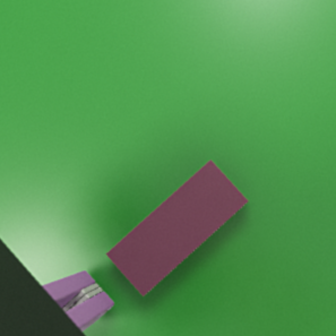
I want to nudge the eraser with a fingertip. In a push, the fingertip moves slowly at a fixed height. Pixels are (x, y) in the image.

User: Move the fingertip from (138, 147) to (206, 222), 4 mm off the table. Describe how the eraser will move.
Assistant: It slides, and turns clockwise by about 40° (seen from above).
